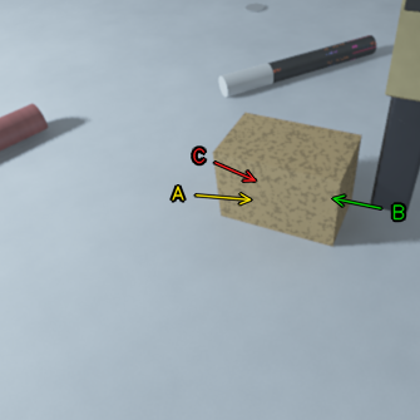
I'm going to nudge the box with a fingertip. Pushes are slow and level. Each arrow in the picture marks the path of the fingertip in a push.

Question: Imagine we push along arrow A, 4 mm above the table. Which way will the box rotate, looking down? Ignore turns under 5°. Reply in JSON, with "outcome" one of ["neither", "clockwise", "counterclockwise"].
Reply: {"outcome": "neither"}
